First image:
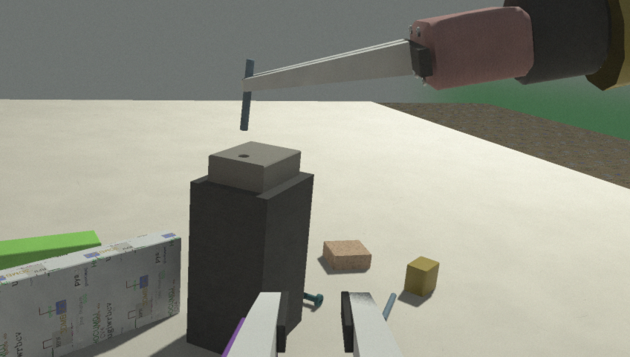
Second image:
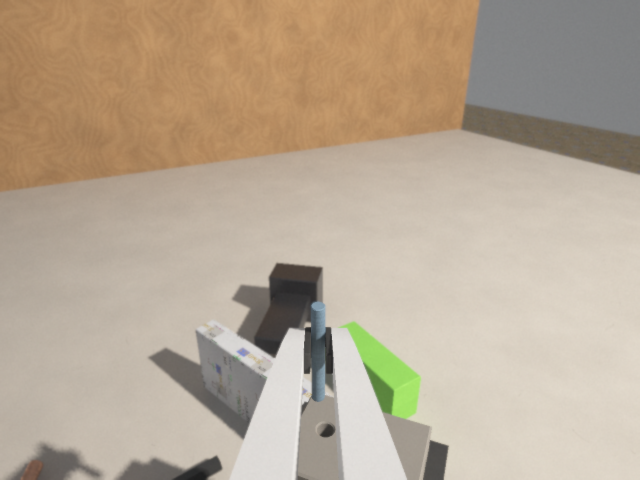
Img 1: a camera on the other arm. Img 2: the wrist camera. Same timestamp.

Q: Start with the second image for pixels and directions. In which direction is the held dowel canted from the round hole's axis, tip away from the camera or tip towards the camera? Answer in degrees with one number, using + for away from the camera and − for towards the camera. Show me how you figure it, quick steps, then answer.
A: If it were straight, the held dowel would be seen about 44° from end-on
It's seen about 42° from end-on
Its top leans 44 - 42 = 2° towards the camera, so its tip points away from the camera
So: 2
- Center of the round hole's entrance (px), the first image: (243, 155)
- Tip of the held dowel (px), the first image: (243, 130)
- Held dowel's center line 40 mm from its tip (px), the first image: (250, 61)
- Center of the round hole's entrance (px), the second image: (325, 429)
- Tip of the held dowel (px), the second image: (318, 397)
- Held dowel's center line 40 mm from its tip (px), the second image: (318, 308)
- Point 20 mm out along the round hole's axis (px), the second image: (325, 389)
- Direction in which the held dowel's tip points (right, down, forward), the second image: [0.00, 0.88, 0.48]
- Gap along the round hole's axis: 16.3 mm
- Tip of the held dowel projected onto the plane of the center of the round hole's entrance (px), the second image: (318, 428)
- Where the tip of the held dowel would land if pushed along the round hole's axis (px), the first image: (242, 157)
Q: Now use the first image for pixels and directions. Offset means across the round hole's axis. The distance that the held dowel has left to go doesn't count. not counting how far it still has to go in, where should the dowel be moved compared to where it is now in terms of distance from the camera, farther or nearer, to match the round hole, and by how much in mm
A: farther, 2.7 mm
